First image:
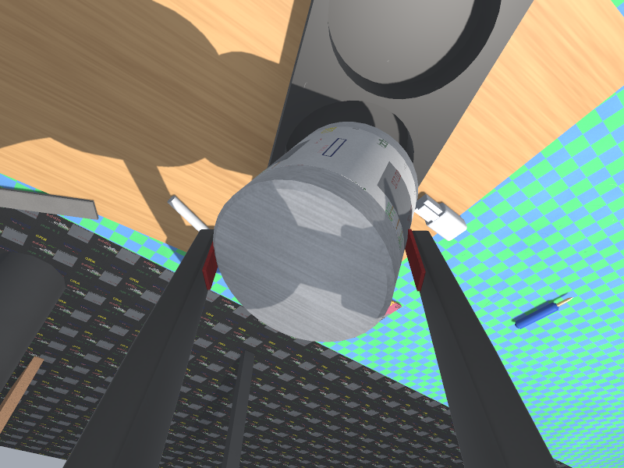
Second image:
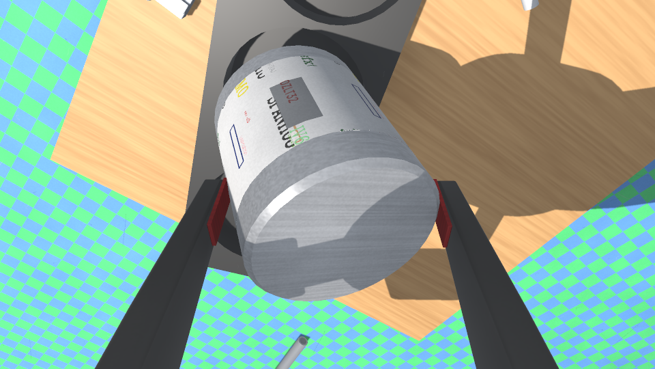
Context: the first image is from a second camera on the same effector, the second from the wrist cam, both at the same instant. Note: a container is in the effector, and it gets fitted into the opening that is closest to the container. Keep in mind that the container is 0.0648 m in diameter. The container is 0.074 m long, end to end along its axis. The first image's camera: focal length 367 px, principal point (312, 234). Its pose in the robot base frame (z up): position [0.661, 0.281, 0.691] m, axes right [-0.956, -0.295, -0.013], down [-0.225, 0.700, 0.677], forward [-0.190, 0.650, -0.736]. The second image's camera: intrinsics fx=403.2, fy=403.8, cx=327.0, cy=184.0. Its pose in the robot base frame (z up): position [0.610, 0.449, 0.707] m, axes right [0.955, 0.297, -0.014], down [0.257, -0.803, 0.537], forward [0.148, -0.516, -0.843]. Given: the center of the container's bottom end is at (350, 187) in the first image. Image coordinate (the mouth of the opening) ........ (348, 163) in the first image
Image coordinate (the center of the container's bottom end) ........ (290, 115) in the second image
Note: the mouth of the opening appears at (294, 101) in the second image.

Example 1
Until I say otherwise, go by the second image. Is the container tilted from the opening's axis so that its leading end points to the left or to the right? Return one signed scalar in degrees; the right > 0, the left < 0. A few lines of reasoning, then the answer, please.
Leading end at (290, 115)
50 mm back along its center line: (325, 191)
If it were straight, that would be at (276, 174)
The difference has a component of 52.4 px to the right
At about 2.91 px/mm, that's 52.4 / 2.91 = 18.0 mm
Its tail end leans asin(18.0 / 50) = 21° that way, so its leading end points to the left
=> -21
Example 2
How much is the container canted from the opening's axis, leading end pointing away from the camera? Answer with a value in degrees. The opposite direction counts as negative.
-6
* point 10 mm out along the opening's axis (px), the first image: (349, 174)
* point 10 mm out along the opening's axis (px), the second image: (292, 109)
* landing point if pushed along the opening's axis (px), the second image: (293, 99)
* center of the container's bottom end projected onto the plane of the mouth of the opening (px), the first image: (348, 165)
